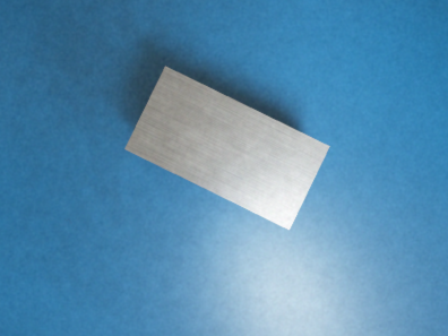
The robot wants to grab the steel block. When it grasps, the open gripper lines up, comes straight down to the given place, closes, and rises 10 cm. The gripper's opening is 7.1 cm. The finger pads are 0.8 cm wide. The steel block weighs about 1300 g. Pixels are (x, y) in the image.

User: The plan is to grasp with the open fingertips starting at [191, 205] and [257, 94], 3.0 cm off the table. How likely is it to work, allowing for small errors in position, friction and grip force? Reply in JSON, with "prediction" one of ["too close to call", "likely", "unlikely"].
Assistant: {"prediction": "too close to call"}
